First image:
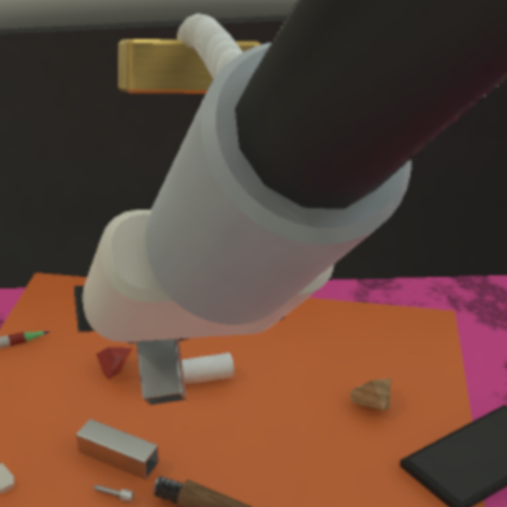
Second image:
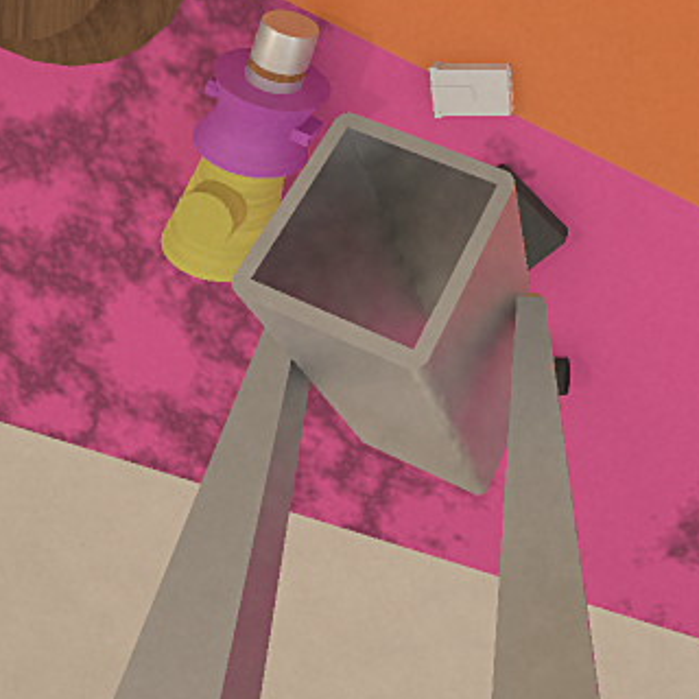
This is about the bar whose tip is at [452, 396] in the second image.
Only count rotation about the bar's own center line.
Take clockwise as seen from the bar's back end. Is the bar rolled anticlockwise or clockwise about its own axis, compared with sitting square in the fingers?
Clockwise
